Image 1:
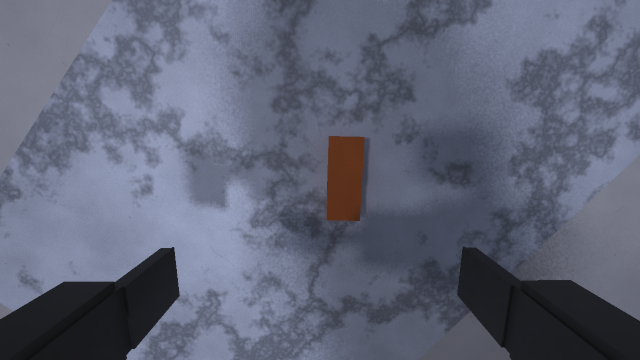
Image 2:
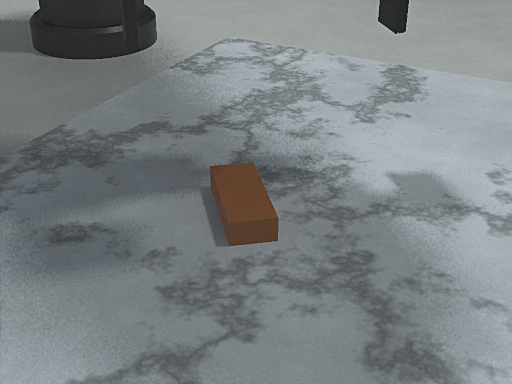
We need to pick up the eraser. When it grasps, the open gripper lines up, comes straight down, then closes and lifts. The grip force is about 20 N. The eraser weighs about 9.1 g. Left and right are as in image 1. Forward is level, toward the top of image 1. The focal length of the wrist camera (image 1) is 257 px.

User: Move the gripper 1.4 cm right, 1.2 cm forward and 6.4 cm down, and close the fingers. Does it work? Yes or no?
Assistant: Yes
